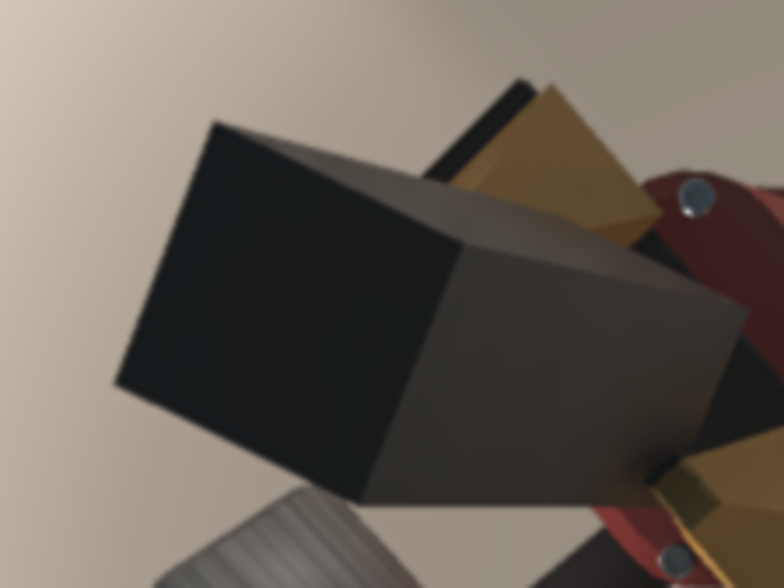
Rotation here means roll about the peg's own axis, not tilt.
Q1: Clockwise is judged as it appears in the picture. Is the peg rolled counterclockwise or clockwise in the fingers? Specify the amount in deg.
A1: 23.4 deg counterclockwise
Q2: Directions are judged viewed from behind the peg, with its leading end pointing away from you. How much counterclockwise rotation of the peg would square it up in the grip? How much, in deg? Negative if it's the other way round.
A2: 23.4
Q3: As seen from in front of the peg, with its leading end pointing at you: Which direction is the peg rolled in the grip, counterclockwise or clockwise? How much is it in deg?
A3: 23.4 deg counterclockwise
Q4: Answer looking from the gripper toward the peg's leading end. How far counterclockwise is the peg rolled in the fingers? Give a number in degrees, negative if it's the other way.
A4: -23.4
